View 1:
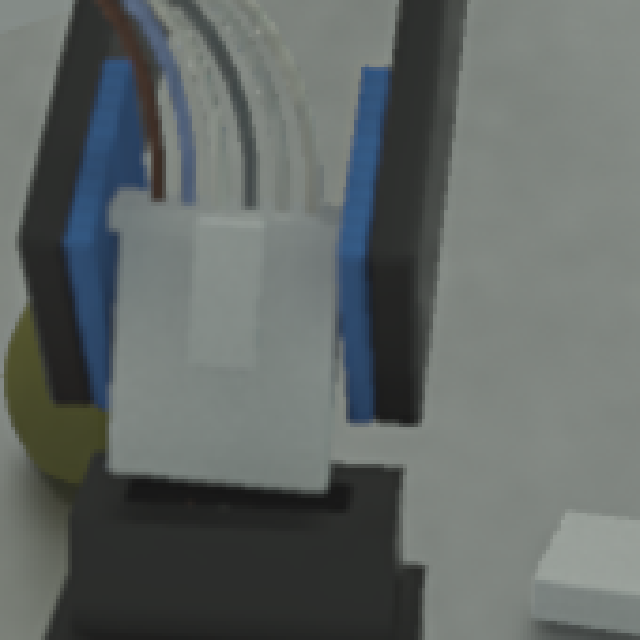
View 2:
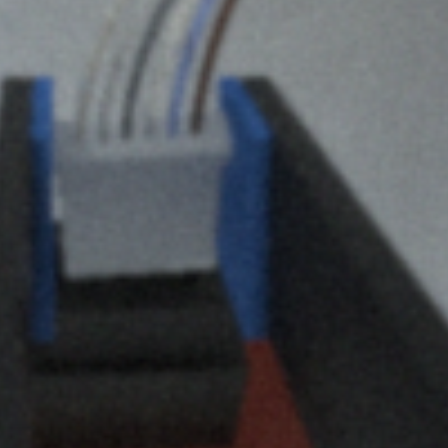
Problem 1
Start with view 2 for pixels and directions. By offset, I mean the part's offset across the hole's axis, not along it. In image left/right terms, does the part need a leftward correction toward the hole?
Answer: Yes
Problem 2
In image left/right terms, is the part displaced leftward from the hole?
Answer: No
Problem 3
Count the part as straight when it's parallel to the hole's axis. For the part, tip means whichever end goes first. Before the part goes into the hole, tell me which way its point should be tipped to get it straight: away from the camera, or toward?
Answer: Toward
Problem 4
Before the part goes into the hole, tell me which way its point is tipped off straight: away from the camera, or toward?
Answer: Away
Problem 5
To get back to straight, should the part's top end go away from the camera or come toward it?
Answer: Away
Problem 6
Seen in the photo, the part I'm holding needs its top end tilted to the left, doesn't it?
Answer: No
